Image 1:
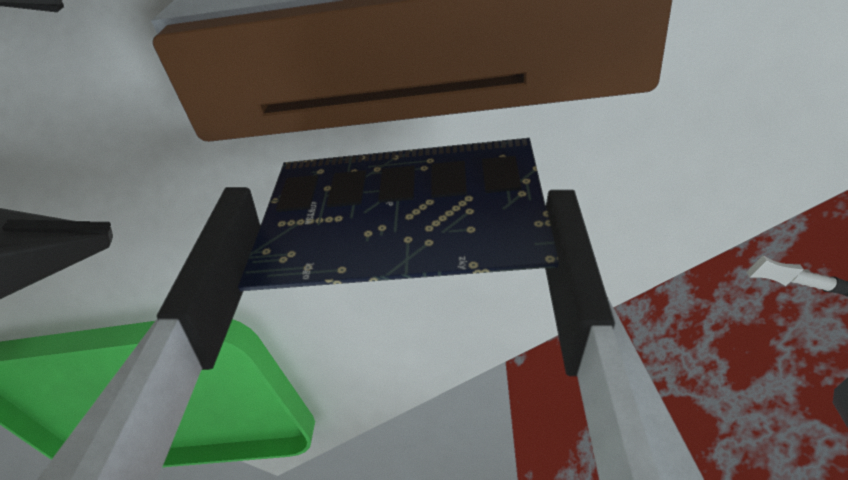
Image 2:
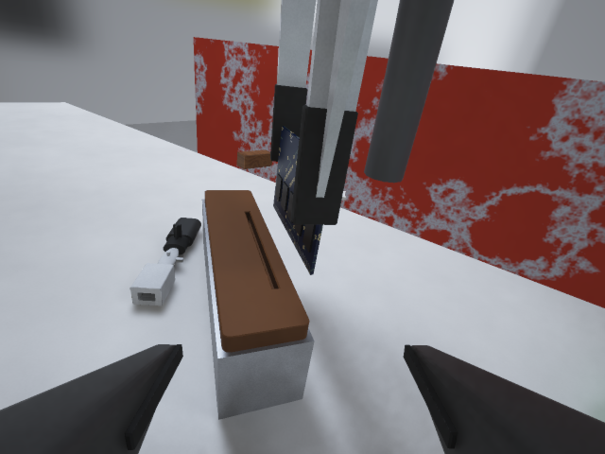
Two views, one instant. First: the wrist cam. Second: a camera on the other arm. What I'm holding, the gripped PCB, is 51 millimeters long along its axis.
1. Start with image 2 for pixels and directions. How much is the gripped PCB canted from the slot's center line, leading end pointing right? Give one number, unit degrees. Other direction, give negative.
-1

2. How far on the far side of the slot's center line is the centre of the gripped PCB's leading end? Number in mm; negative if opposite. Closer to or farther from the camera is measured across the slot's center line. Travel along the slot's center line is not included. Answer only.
+6

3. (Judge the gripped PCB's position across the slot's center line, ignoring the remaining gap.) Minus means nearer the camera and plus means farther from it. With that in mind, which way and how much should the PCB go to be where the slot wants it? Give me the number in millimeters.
-6 mm

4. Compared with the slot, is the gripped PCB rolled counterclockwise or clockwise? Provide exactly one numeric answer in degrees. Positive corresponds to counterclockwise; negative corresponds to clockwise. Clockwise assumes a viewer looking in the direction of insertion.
-1

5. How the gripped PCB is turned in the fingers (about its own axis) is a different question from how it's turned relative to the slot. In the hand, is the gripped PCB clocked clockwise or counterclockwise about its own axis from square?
counterclockwise
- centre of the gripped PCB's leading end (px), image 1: [404, 152]
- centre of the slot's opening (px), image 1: [389, 95]
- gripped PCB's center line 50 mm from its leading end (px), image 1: [394, 275]
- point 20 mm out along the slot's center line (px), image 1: [383, 132]
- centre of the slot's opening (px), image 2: [258, 242]
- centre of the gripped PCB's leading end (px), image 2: [289, 234]
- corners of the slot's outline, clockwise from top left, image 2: [245, 211], [249, 211], [278, 287], [272, 287]
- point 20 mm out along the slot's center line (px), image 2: [261, 208]
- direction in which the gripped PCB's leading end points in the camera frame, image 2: [-0.14, 0.88, 0.45]
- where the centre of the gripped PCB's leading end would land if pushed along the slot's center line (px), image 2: [289, 239]
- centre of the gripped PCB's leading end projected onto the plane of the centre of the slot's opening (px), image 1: [404, 146]

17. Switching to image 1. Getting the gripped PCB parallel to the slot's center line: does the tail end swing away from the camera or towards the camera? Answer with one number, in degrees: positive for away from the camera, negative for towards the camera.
-1

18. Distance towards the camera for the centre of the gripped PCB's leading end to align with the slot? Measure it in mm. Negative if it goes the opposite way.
+16
